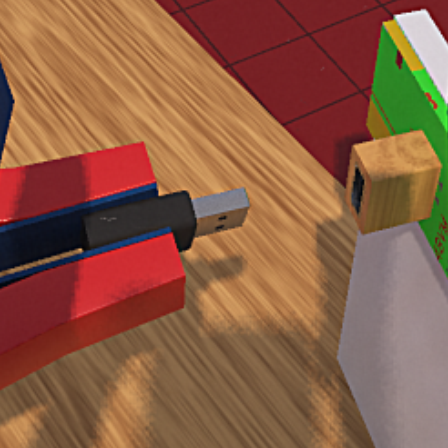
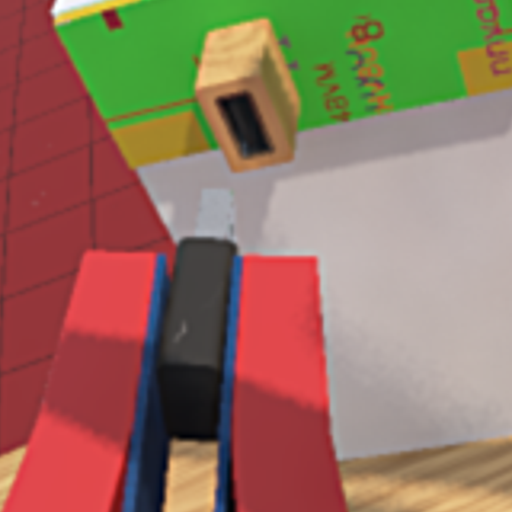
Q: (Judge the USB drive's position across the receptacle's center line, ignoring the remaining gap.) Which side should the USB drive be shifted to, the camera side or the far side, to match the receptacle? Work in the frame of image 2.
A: The far side, 3.5 mm.

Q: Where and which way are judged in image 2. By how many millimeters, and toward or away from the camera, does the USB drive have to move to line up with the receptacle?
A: 3.5 mm away from the camera.

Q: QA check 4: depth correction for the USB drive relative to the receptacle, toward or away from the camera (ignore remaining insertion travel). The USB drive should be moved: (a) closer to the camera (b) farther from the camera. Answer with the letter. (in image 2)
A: b

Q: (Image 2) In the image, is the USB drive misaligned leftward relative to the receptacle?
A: Yes

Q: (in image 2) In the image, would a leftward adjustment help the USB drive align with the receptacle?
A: No

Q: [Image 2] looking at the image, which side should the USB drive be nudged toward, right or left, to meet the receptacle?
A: right

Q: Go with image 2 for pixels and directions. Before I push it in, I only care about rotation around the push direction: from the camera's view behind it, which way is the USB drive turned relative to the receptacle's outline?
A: Clockwise

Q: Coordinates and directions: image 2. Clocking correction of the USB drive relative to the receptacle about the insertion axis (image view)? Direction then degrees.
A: CCW 18 deg
